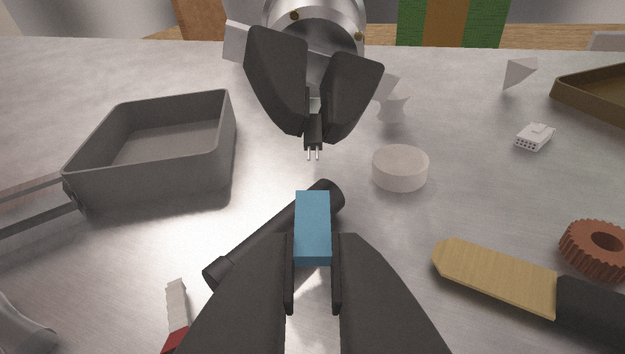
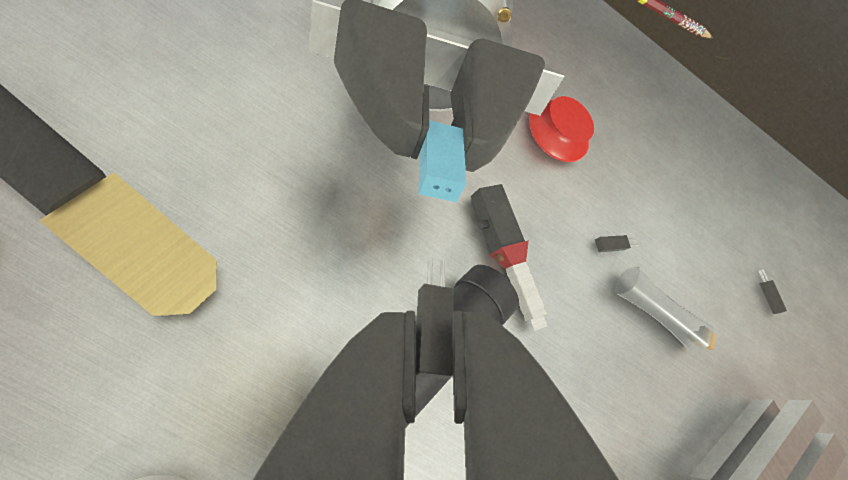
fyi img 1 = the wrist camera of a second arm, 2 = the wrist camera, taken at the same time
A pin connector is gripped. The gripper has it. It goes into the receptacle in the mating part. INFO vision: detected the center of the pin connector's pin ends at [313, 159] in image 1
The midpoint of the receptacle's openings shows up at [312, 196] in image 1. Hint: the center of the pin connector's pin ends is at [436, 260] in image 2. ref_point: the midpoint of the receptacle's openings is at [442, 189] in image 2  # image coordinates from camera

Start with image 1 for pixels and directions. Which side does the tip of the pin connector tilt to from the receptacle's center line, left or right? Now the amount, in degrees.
0°
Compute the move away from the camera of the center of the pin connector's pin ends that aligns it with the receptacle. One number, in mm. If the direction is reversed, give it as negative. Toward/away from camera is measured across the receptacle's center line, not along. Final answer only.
-5
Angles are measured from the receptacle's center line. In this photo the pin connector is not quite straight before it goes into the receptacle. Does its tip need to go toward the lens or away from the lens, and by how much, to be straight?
Away from the lens, 7°
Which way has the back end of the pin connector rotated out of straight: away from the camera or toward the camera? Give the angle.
Away from the camera, 7°
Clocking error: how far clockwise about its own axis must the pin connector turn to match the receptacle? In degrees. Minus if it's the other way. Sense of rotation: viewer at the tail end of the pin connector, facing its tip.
-2
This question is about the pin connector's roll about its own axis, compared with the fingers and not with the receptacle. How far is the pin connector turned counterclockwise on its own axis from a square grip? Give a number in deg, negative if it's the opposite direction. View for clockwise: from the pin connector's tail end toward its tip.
-20
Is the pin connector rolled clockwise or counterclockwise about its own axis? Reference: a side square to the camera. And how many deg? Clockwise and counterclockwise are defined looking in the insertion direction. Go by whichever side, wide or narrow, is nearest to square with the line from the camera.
Unclear from this view: somewhere between 13° clockwise and 19° counterclockwise. I'd look again from closer, or from another side.
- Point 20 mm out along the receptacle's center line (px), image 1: [312, 154]
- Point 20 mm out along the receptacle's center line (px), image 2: [443, 246]
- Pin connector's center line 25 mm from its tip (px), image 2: [433, 355]
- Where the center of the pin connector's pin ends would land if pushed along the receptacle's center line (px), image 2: [436, 200]
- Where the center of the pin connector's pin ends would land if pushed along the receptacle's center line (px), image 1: [313, 204]
